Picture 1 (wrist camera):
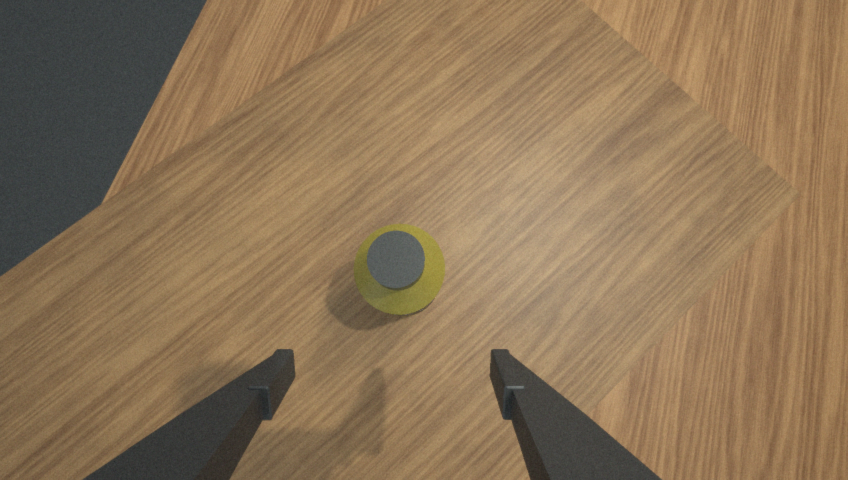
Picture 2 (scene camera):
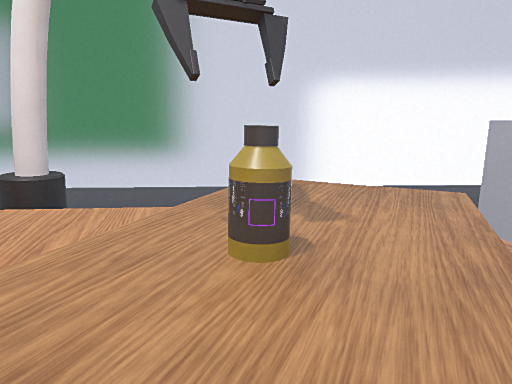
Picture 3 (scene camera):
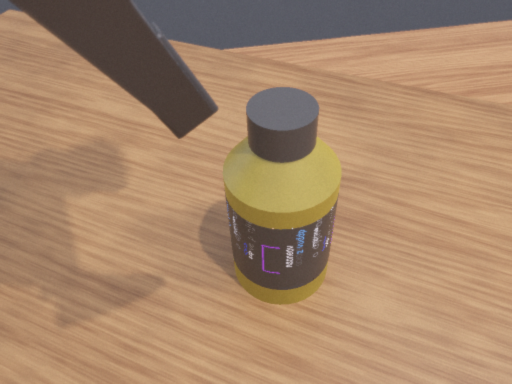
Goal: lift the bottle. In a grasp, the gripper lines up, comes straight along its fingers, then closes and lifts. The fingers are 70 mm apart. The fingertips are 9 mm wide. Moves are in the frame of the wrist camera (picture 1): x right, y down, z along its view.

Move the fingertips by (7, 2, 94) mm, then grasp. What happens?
A finger catches its edge, and pushes it aside.
